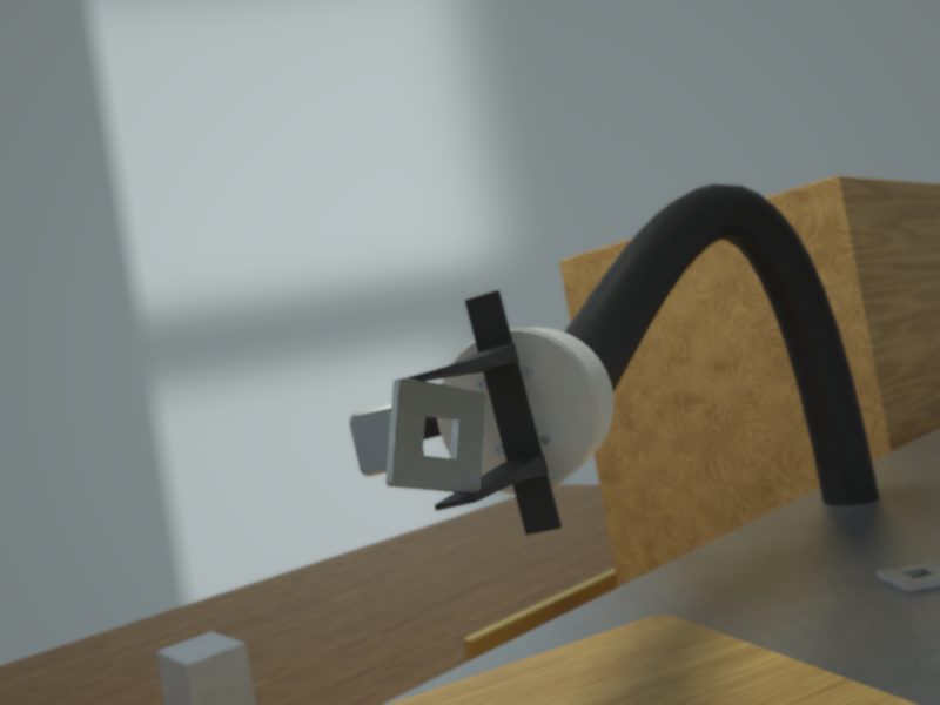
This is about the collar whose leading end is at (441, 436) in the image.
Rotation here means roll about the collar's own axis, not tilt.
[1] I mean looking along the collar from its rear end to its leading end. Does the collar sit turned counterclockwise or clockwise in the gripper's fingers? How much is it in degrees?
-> counterclockwise, 19.5°
